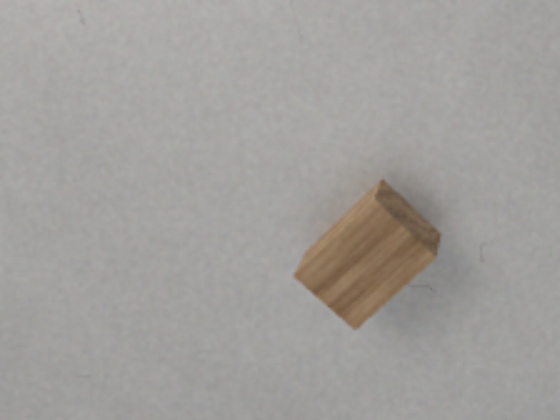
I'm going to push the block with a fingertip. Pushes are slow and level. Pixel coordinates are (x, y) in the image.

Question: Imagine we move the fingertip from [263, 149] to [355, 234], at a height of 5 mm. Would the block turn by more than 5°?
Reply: No
